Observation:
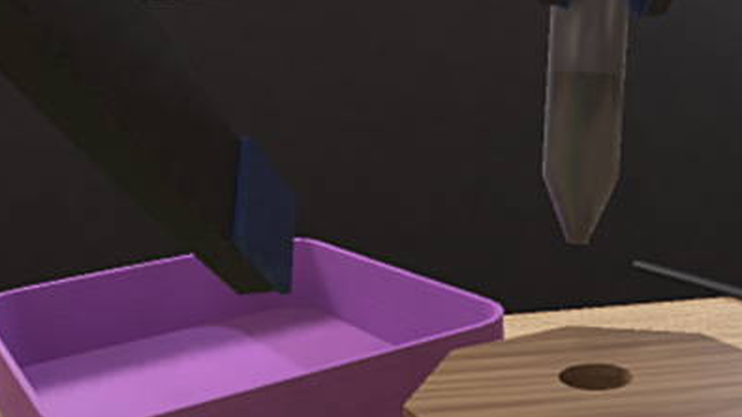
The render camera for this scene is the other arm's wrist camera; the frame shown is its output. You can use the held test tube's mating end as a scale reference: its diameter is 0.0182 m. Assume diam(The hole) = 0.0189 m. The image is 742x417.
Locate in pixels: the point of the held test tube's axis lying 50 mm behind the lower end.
(588, 36)
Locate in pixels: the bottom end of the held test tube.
(577, 242)
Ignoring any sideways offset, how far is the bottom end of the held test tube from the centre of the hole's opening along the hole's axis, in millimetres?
33.9 mm
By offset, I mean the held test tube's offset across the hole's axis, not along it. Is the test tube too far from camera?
Yes
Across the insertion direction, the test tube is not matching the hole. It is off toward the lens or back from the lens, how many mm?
Back from the lens, 2.8 mm.
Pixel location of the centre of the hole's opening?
(595, 376)
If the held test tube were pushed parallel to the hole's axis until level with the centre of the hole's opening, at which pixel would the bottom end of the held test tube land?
(576, 372)
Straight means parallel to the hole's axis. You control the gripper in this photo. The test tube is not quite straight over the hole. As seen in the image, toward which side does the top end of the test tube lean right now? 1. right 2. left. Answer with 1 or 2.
1
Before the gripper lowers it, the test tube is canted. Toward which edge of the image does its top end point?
Right
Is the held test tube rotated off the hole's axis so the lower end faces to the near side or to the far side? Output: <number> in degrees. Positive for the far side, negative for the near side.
-2.4
